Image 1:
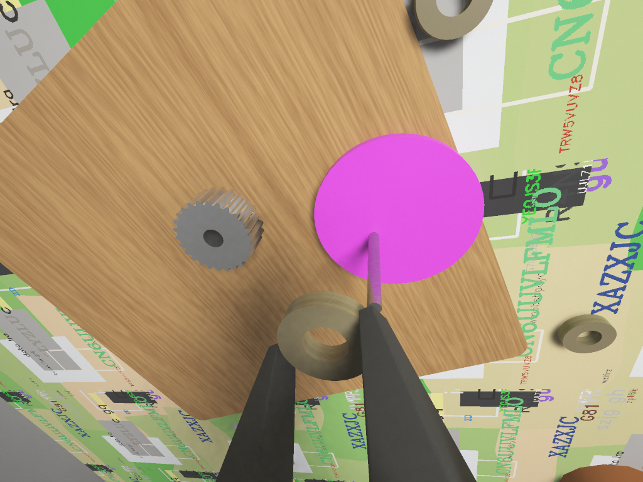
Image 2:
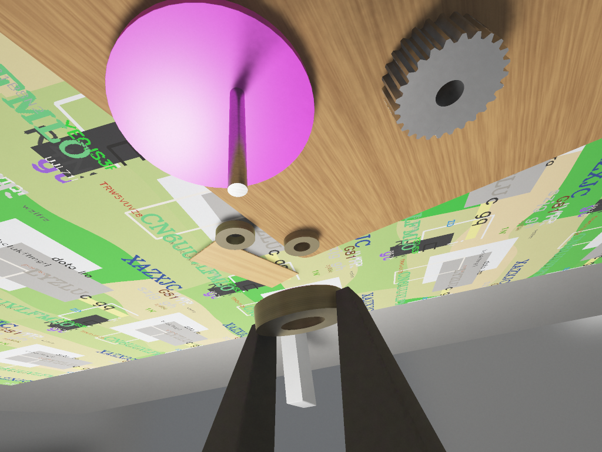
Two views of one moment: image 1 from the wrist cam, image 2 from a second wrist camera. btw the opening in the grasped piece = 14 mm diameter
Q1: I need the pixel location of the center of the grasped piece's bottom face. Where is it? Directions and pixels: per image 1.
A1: [328, 328]

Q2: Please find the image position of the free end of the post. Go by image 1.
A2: [374, 308]

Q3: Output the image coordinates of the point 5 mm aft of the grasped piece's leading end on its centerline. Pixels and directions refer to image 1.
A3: [326, 340]

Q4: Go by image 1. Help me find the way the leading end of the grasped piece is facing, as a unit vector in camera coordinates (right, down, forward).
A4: [0.19, -0.45, 0.87]

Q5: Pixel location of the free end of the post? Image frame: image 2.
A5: [237, 190]

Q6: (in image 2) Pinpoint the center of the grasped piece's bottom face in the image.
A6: [299, 301]

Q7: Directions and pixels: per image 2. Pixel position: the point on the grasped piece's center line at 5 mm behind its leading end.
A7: [301, 317]

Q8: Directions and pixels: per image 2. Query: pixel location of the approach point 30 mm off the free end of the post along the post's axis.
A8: [238, 271]

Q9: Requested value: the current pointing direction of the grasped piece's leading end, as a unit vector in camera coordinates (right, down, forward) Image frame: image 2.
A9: [-0.18, -0.84, 0.51]

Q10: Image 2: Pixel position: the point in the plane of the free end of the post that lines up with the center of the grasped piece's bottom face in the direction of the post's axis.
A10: [288, 222]

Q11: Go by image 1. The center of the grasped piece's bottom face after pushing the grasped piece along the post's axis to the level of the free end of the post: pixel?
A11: [338, 266]

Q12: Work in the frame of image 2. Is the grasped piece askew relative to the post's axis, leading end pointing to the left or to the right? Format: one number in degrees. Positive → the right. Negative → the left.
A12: -3

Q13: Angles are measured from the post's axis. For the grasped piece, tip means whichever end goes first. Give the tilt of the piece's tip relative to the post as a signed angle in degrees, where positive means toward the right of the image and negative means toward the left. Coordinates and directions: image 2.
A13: -3°

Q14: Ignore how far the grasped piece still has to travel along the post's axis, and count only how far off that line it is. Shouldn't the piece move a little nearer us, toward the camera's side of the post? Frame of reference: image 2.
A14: Yes

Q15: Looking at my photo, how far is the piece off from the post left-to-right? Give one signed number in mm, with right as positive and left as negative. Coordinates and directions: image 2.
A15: +17.1 mm

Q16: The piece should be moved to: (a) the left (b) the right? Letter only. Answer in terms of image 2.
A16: a

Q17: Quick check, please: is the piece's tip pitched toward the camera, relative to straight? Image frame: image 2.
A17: Yes

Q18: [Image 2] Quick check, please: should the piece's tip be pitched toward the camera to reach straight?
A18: No

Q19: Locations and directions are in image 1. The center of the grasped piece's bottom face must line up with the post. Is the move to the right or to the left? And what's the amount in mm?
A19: right, 15.8 mm
